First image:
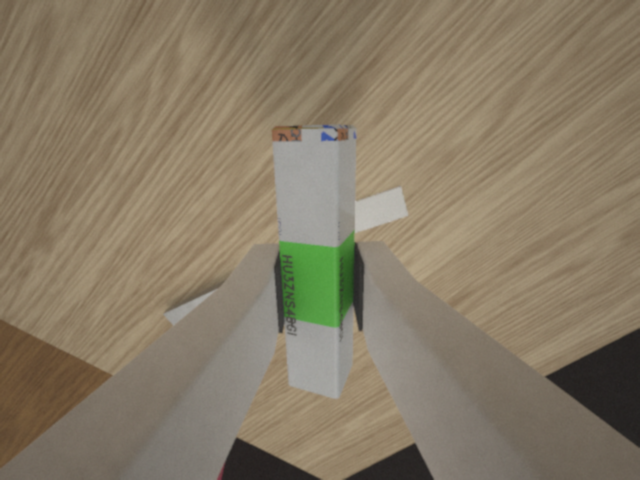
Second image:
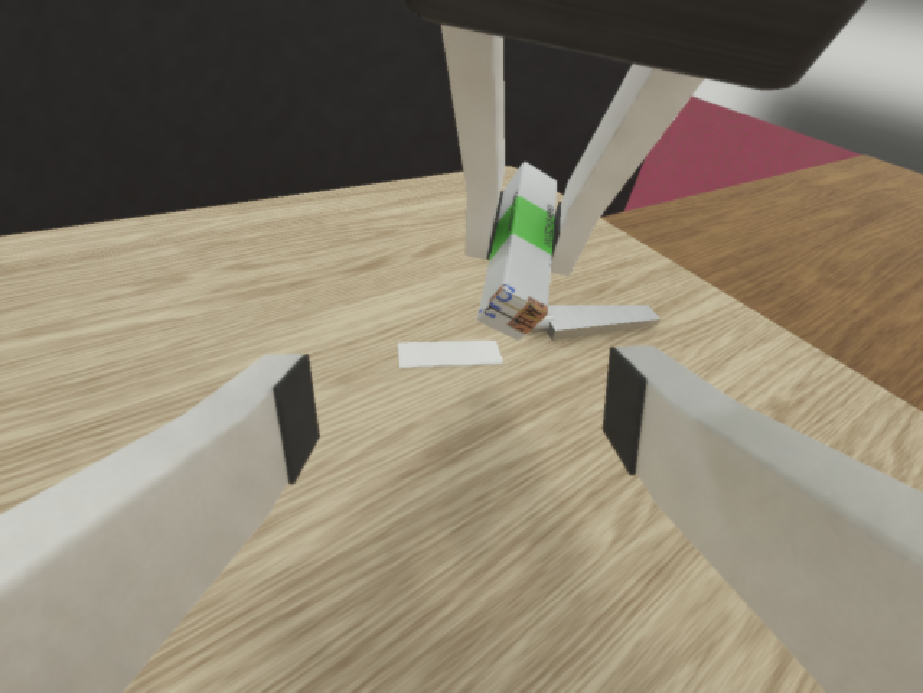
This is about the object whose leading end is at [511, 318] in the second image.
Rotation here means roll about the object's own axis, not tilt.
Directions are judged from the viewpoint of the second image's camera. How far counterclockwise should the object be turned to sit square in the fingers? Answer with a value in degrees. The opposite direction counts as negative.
21.5
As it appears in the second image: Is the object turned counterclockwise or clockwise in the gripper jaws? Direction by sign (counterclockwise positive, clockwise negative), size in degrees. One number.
-21.5
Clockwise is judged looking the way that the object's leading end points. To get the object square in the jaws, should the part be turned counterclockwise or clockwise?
clockwise
